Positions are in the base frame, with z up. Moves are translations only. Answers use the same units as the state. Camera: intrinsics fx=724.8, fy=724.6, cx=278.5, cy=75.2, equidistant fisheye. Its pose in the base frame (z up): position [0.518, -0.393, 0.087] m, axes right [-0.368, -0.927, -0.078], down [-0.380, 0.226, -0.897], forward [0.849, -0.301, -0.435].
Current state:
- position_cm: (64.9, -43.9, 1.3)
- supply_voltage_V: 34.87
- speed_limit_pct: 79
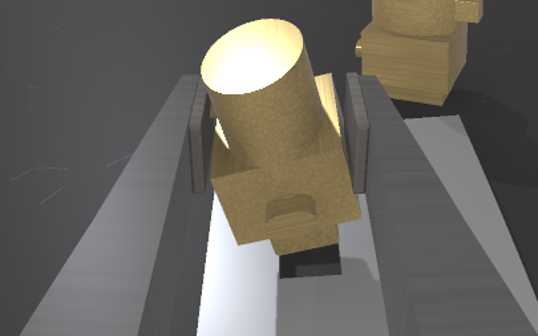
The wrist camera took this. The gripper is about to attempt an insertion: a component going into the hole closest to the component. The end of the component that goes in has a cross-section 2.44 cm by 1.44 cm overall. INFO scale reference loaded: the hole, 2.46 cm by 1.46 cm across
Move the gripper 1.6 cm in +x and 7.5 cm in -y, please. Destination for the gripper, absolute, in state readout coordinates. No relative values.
(66.5, -51.4, 1.3)
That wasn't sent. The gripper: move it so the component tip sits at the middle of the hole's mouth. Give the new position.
(65.2, -44.0, 0.2)
